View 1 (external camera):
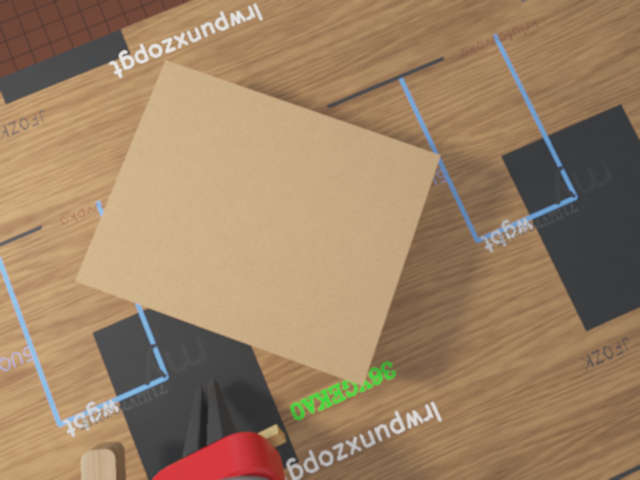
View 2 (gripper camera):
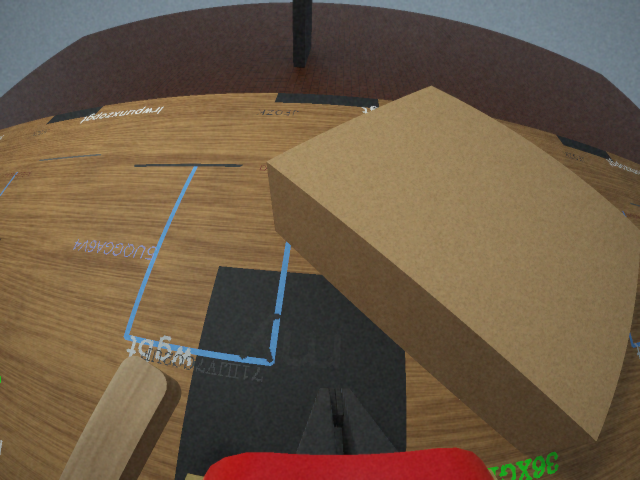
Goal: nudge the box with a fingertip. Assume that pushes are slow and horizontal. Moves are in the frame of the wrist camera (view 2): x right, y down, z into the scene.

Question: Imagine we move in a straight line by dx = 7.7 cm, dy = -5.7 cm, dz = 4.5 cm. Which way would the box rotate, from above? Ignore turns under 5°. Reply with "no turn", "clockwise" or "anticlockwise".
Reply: no turn

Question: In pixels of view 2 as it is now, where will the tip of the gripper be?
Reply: [461, 259]

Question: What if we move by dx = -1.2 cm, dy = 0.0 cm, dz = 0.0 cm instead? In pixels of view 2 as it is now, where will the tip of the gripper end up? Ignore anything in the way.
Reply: [306, 394]
